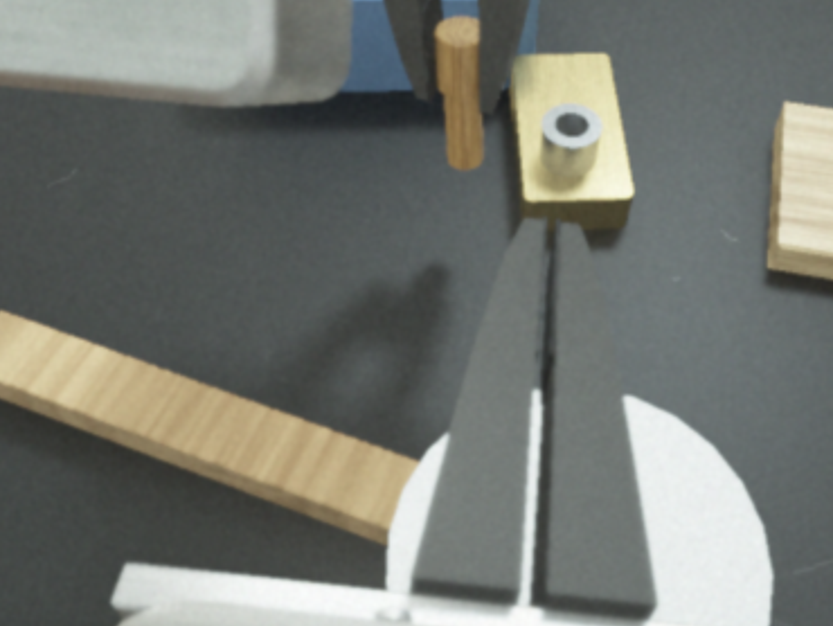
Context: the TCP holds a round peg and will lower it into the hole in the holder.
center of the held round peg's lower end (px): (465, 158)
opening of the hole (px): (571, 124)
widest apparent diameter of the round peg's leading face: 35 px
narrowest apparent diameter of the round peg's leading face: 23 px
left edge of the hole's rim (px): (554, 124)
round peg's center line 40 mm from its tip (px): (461, 48)
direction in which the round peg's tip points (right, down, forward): [-0.01, 0.62, 0.78]
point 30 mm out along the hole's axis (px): (580, 53)
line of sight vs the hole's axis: 46°
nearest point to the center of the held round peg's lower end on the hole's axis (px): (573, 115)
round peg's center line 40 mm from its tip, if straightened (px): (463, 58)
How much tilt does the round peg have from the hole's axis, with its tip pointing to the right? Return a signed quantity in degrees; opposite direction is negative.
1
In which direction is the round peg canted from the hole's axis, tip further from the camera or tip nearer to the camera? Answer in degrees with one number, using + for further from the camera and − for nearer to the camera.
-7
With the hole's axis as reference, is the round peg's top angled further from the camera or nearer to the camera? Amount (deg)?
further, 7°
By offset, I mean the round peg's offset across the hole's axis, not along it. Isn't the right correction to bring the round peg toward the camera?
No
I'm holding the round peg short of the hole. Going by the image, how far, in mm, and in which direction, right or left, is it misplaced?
34.9 mm, left
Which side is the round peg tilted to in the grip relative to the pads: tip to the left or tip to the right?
right
